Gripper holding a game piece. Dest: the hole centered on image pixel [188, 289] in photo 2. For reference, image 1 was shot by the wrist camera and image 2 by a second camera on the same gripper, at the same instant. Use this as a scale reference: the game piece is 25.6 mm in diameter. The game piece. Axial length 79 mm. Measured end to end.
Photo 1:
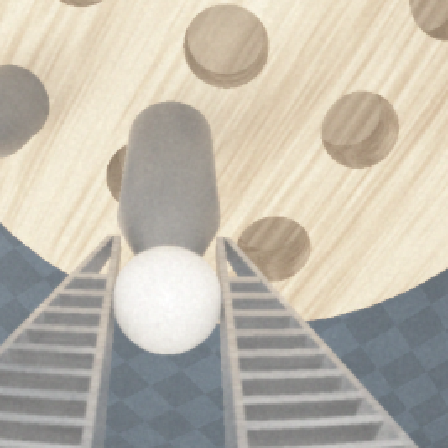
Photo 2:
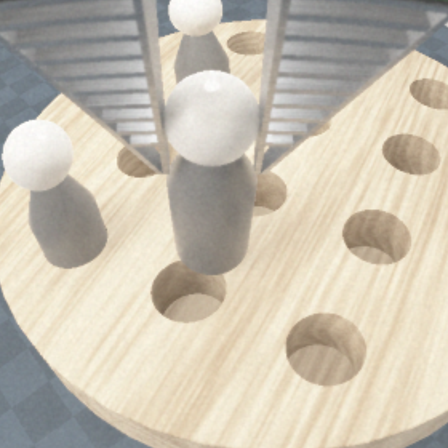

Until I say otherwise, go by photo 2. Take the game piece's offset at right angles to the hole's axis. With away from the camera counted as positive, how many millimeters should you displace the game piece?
-15 mm
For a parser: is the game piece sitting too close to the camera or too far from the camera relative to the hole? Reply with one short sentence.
It is too far from the camera.
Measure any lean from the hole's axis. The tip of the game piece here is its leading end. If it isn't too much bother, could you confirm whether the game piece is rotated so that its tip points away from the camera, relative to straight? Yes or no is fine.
Yes
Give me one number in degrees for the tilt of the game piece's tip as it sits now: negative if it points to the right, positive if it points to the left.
+3°
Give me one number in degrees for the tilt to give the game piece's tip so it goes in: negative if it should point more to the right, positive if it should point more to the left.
-3°
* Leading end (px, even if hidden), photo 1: [170, 137]
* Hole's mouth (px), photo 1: [145, 178]
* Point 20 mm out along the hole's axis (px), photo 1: [136, 204]
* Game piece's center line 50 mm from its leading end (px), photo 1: [168, 246]
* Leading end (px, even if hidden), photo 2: [211, 241]
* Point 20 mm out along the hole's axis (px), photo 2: [181, 254]
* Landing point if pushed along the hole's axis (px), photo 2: [212, 250]
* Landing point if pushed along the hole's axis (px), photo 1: [171, 132]
